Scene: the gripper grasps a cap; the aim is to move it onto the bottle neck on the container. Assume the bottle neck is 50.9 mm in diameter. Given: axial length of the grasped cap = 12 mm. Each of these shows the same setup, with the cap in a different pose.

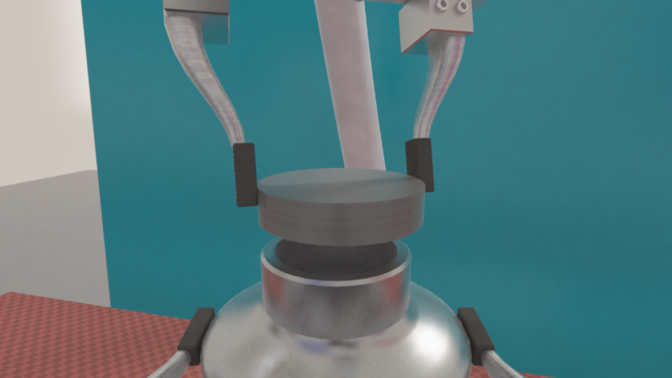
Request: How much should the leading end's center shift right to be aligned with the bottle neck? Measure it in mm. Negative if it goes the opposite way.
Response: -2

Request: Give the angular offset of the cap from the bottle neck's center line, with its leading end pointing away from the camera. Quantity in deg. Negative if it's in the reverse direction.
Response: 0.0

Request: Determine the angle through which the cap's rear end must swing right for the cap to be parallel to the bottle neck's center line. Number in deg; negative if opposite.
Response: 0.0

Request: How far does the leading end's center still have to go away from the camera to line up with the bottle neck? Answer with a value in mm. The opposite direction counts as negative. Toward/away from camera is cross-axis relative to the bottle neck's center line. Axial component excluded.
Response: -2

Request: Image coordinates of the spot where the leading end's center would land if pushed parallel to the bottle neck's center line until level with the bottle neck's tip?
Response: (340, 244)

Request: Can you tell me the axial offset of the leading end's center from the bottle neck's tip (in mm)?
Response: 10 mm

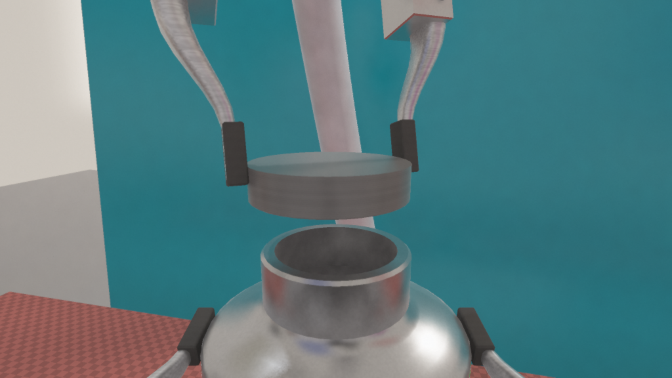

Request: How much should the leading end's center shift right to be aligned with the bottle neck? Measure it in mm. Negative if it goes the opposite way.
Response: 2

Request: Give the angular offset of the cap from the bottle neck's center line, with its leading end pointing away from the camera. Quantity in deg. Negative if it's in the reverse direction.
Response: 0.0

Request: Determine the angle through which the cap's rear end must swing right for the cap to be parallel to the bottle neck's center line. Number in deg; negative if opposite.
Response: 0.0

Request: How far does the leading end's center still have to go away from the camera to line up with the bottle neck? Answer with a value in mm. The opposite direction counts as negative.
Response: -6

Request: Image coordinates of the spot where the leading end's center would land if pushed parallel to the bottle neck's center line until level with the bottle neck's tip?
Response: (329, 240)

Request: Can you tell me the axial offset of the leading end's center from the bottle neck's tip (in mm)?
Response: 17 mm
